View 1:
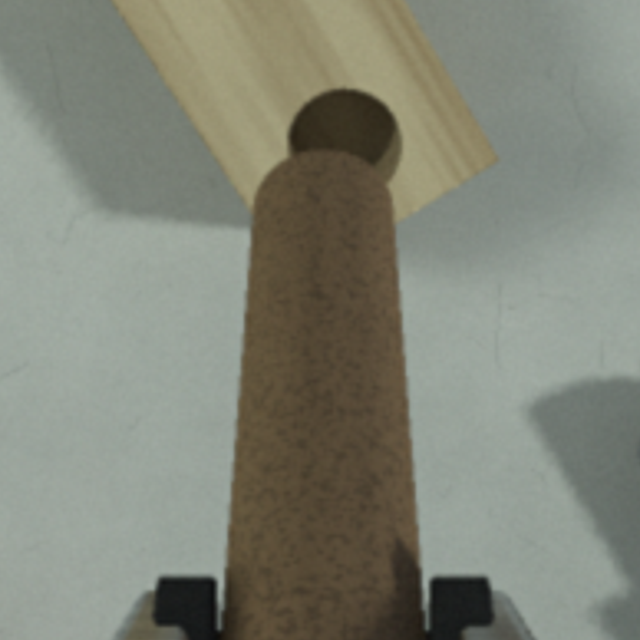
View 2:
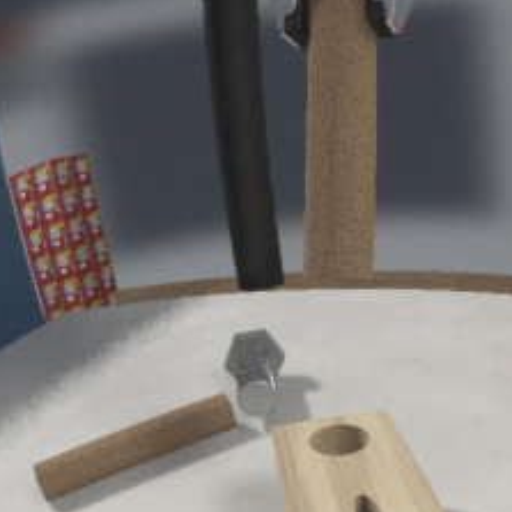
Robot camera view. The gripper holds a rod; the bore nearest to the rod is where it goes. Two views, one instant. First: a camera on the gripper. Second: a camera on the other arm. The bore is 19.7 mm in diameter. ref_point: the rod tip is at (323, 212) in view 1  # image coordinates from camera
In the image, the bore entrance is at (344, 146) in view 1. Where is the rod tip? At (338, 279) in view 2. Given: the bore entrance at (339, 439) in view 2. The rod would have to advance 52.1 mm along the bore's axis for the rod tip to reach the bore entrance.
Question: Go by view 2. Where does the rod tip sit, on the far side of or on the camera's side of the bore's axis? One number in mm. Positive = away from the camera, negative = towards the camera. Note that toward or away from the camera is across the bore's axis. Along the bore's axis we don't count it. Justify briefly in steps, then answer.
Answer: Tip at (338, 279), bore at (339, 439)
Gap along the axis ≈ 52.1 mm
Pushed straight in, it lands at (351, 441)
Its miss has a component of 3.4 px towards the camera
Scale that way ≈ 1.59 px/mm
Offset = 3.4 / 1.59 = 2.1 mm
So: -2.1
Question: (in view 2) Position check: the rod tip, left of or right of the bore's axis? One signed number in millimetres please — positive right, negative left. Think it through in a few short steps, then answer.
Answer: Tip at (338, 279), bore at (339, 439)
Gap along the axis ≈ 52.1 mm
Pushed straight in, it lands at (351, 441)
Its miss has a component of 12.3 px right
Scale that way ≈ 3.13 px/mm
Offset = 12.3 / 3.13 = 3.9 mm
So: +3.9
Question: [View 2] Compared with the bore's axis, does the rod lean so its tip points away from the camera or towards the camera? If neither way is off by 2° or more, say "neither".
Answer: Towards
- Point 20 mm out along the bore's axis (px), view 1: (348, 169)
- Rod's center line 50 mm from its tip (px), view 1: (323, 449)
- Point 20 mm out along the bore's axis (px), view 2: (334, 382)
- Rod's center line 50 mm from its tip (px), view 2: (341, 111)
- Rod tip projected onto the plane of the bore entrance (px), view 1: (318, 143)
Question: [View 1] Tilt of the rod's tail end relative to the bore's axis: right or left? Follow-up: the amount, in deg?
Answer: Left, 1°
